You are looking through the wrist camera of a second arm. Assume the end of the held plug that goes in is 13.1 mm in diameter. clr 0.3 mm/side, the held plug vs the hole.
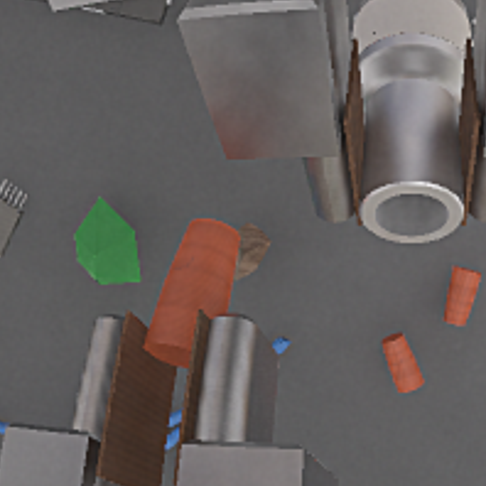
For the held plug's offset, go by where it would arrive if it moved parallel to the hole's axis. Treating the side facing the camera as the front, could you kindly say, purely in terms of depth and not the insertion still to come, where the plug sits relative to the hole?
Behind it

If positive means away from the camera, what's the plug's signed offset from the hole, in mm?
+12.2 mm

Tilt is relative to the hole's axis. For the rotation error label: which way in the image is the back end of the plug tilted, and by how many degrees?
Left, 6°

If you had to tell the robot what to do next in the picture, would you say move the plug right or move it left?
I'd say move it right.

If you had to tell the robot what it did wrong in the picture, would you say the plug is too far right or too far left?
I'd say it's too far left.

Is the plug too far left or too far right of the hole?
left

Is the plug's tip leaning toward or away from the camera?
It's leaning toward the camera.

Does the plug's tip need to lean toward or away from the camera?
It needs to lean away from the camera.

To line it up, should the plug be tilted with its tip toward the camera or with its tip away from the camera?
Tilt it 3° with its tip away from the camera.
